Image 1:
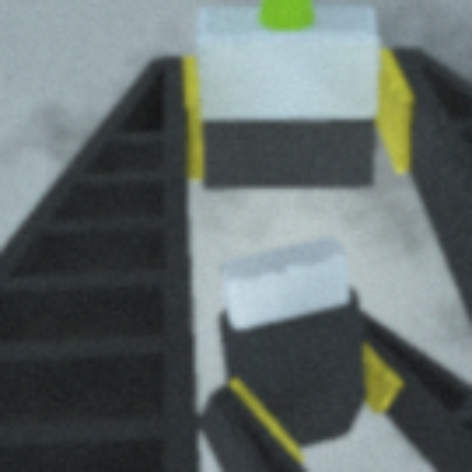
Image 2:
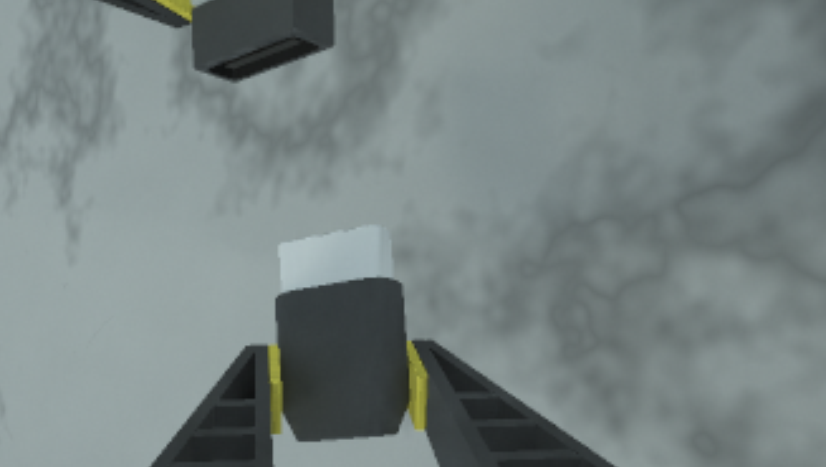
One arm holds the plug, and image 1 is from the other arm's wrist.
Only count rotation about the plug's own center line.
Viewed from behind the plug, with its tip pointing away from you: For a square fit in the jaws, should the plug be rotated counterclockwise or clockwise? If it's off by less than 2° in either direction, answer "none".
clockwise

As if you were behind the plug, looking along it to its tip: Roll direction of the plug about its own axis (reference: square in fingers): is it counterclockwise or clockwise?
counterclockwise

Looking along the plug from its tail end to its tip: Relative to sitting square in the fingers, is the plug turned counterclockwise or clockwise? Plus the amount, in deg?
counterclockwise, 29°

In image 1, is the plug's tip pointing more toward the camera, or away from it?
toward

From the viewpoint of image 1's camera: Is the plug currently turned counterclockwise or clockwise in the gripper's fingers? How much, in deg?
clockwise, 29°
